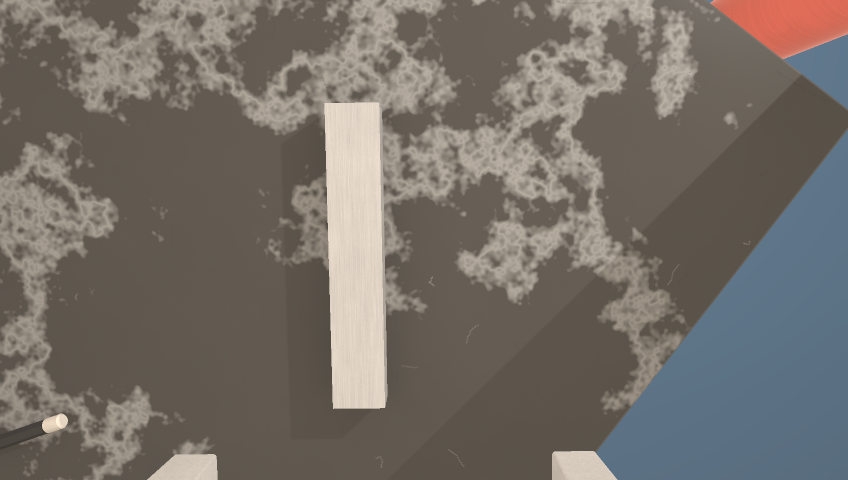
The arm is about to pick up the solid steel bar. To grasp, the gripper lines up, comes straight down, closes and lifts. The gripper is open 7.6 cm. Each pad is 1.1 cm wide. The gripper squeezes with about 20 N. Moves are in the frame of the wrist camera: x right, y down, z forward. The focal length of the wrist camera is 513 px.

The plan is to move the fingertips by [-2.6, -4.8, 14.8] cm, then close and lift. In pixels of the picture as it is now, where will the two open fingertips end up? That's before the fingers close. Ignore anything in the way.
[283, 252] and [430, 250]

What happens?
It's held firmly, and lifts cleanly.
